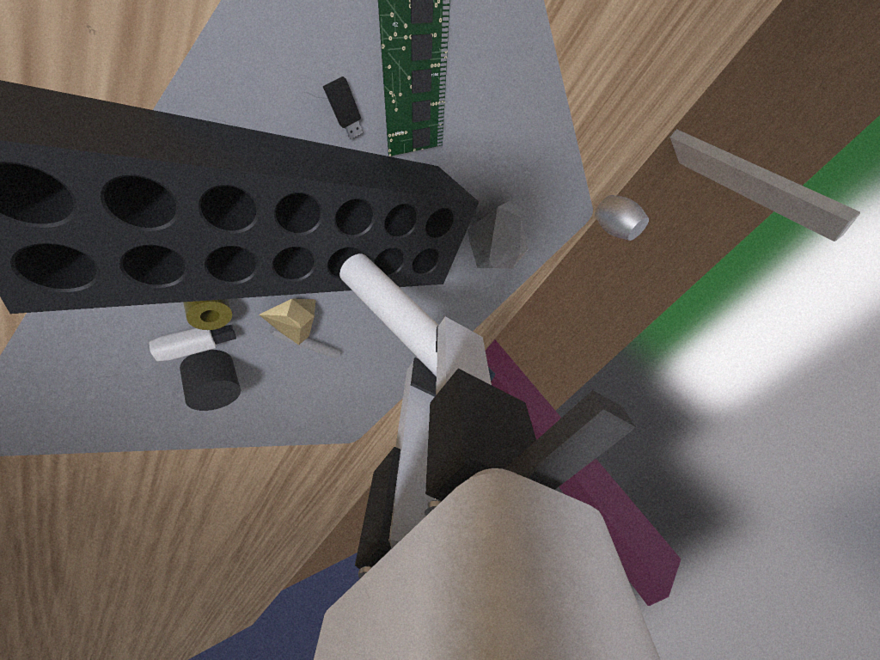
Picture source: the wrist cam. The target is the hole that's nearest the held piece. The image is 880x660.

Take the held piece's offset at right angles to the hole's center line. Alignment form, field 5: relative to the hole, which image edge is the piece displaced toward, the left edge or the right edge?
Right edge
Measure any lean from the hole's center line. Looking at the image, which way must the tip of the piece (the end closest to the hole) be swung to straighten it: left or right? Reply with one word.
right
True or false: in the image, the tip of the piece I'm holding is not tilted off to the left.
False
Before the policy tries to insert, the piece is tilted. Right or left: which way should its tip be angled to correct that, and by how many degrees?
Right, 11 degrees
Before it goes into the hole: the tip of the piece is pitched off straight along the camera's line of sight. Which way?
Toward the lens
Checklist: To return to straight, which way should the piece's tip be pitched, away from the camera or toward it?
The tip should be pitched 10° away from the camera.
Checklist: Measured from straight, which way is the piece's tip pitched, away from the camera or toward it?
The tip is pitched 10° toward the camera.
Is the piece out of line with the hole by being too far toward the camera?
No
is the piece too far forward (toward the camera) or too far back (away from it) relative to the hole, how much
too far back, 2.6 mm
